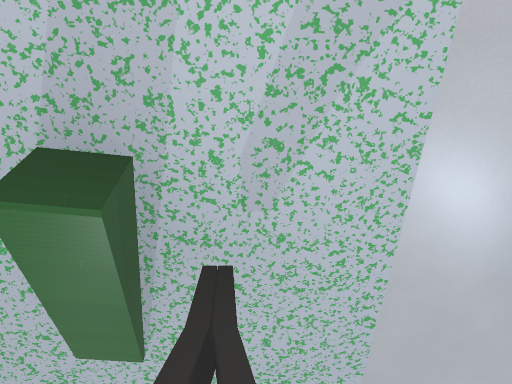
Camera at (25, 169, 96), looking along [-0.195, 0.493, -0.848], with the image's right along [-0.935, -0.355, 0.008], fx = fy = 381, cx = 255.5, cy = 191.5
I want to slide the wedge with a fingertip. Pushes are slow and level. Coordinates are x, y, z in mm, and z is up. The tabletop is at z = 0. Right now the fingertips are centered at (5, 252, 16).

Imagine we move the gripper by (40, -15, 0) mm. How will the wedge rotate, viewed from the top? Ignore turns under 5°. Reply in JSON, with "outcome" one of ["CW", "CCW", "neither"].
{"outcome": "CCW"}
